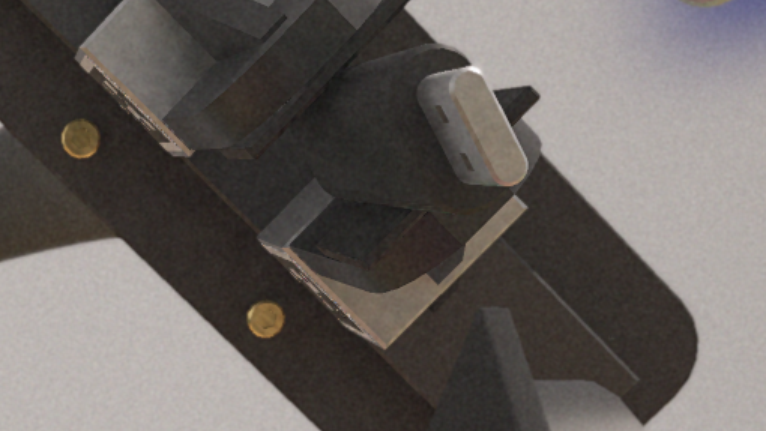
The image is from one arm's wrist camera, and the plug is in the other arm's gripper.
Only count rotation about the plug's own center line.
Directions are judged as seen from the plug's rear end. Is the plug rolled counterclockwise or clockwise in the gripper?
counterclockwise

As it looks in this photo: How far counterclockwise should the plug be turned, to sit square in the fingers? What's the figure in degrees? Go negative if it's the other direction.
15.9

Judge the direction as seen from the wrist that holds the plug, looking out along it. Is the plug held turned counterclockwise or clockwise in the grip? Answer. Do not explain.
counterclockwise

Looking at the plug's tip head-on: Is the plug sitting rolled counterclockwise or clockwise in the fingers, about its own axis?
clockwise
